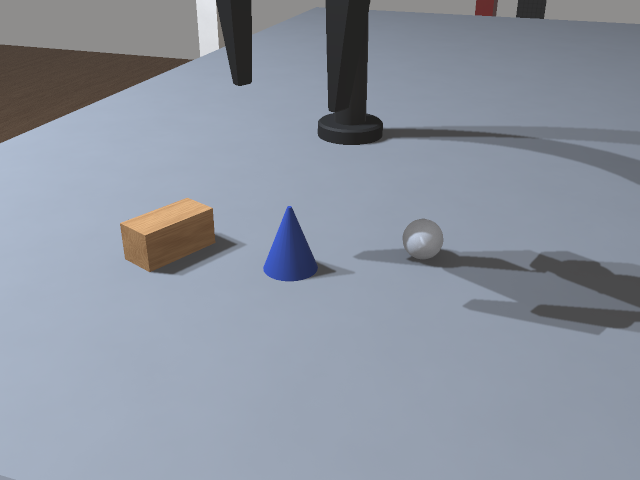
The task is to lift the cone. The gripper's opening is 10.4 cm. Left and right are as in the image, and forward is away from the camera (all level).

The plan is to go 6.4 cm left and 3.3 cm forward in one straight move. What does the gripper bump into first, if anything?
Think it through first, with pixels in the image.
Path of the gripper's tip: (287, 96) to (212, 86)
Height above the table: 15.4 cm to 15.4 cm
Nothing is in the way.
Answer: Nothing
